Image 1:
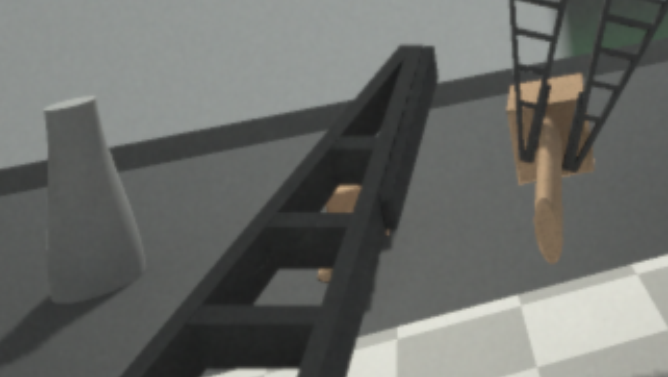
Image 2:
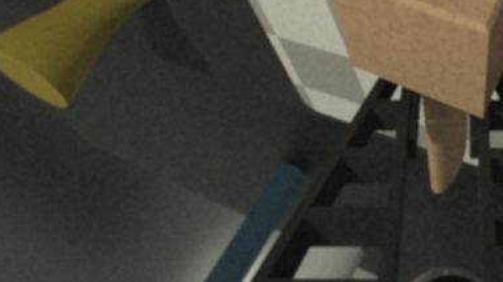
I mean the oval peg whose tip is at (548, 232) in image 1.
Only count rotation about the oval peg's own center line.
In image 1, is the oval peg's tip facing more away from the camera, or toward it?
Toward

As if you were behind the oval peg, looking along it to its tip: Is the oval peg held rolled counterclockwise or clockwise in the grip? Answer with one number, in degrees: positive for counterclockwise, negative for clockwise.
-22.9

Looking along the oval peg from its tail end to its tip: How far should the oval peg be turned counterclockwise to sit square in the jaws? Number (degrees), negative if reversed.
22.9

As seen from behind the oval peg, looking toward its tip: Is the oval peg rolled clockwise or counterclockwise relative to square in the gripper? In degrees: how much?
Clockwise, 22.9 degrees
